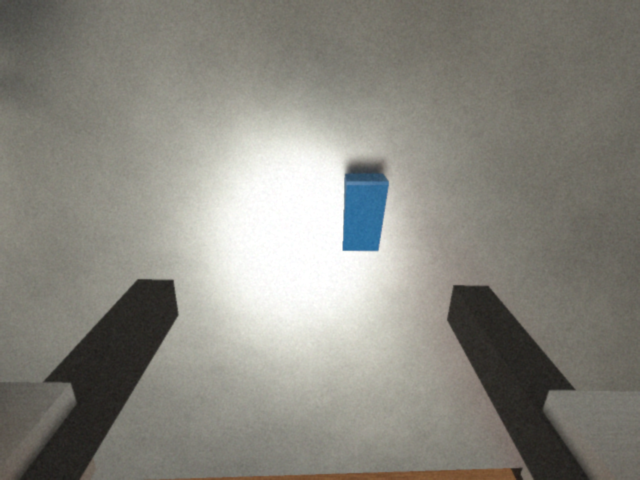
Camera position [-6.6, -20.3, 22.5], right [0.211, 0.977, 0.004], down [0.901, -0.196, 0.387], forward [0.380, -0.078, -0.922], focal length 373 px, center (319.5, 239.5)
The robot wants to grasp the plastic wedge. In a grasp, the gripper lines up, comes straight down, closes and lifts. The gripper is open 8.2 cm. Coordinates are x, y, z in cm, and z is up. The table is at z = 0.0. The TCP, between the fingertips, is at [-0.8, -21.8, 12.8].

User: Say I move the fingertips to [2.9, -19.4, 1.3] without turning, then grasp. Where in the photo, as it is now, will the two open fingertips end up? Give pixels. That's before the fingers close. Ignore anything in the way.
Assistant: [299, 241] and [431, 243]

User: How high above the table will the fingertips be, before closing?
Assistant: 1.3 cm

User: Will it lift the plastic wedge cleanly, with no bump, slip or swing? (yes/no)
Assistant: no
